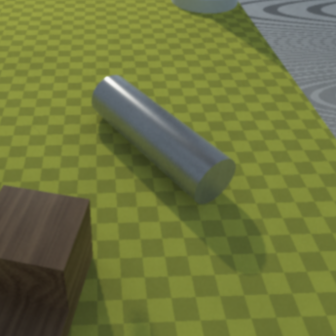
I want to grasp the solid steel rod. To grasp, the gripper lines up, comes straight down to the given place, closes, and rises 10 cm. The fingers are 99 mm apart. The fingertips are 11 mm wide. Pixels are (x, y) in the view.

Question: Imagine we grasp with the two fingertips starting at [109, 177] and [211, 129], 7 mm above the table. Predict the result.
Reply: It's held firmly, and lifts cleanly.
